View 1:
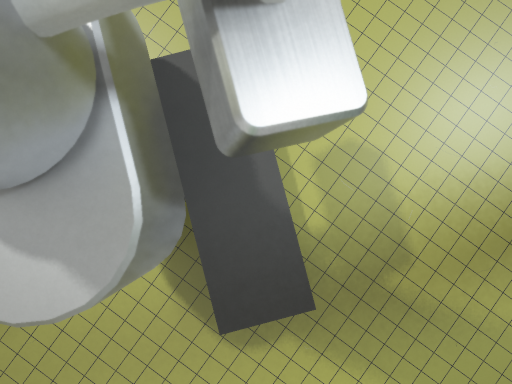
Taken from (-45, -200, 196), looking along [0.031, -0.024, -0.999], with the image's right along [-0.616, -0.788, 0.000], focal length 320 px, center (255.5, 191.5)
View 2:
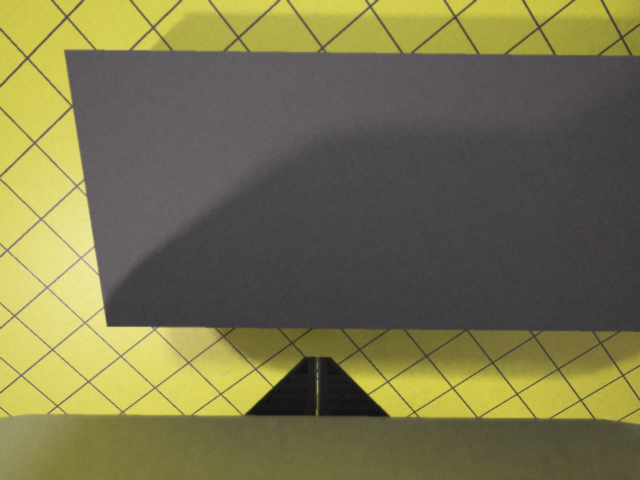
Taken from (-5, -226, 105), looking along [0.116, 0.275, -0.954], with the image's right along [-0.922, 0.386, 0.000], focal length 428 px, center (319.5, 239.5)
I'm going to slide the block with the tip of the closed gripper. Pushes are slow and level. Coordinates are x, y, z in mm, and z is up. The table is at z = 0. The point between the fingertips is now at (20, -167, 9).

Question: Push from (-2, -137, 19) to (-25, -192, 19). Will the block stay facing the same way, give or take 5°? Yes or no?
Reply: Yes
